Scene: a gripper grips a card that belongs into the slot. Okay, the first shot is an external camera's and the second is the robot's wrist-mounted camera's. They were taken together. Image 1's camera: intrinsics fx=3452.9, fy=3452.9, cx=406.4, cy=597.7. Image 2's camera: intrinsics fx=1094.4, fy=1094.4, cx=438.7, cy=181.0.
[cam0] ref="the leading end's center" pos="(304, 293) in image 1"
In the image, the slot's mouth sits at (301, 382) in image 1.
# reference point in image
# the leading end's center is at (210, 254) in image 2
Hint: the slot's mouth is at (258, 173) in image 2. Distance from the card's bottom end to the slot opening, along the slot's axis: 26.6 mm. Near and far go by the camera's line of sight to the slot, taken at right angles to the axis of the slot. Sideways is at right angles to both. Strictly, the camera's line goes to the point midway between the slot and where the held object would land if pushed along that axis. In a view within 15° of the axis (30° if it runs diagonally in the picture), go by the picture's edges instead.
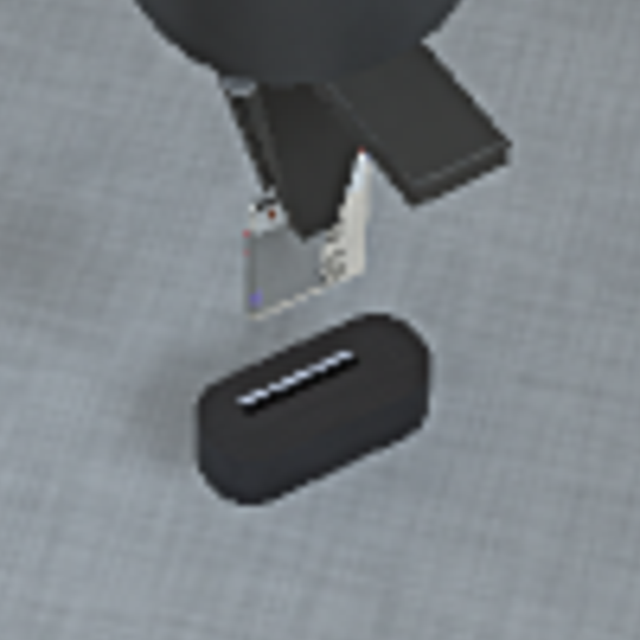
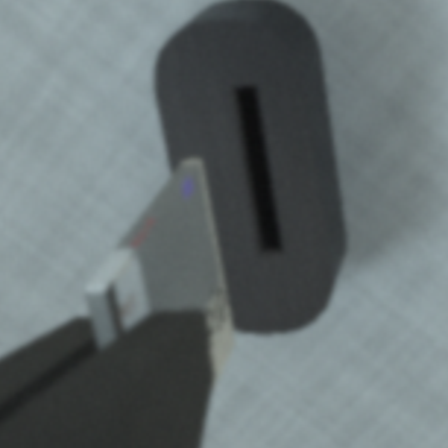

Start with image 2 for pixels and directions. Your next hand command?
It's lined up and straight, so guide it straight in.
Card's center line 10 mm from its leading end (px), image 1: (306, 257)
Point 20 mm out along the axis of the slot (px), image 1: (304, 316)
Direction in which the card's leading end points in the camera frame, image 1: [-0.05, 0.57, 0.82]
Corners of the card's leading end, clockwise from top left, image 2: (183, 160), (201, 158), (235, 342), (219, 343)
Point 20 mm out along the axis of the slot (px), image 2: (223, 231)
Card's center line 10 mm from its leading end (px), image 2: (187, 293)
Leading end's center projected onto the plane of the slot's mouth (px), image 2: (259, 173)
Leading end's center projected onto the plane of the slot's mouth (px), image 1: (301, 382)
